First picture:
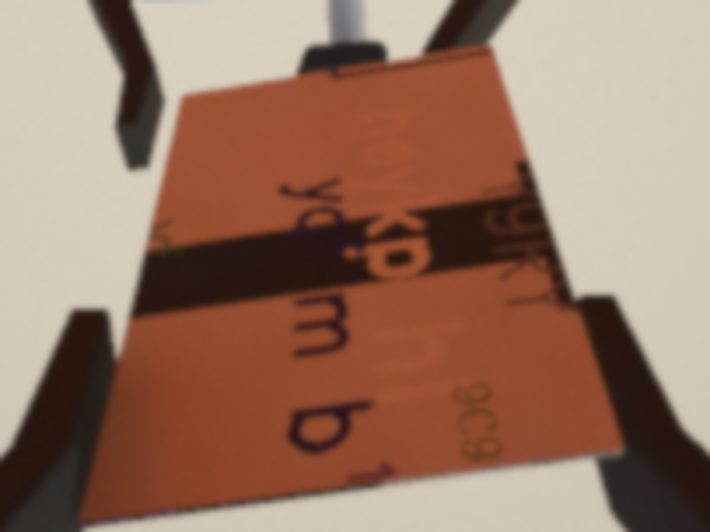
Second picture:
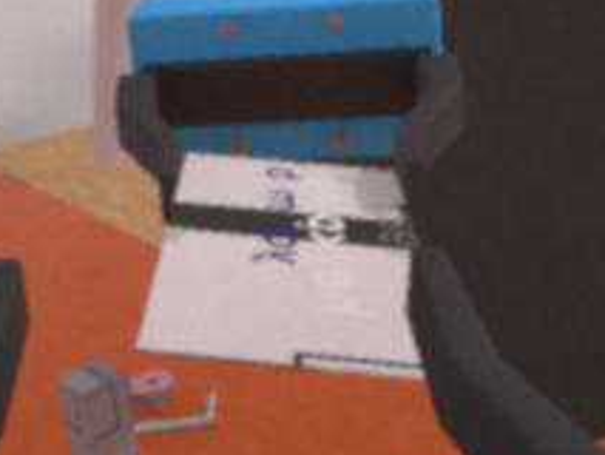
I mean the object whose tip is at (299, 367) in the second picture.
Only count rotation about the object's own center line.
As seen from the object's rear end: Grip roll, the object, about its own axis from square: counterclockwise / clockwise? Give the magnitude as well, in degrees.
9° counterclockwise
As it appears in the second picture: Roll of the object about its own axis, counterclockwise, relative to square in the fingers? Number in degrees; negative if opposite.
-9
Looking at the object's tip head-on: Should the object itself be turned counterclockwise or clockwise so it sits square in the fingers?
counterclockwise
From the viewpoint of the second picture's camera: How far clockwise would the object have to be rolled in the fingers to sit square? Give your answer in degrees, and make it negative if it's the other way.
-9
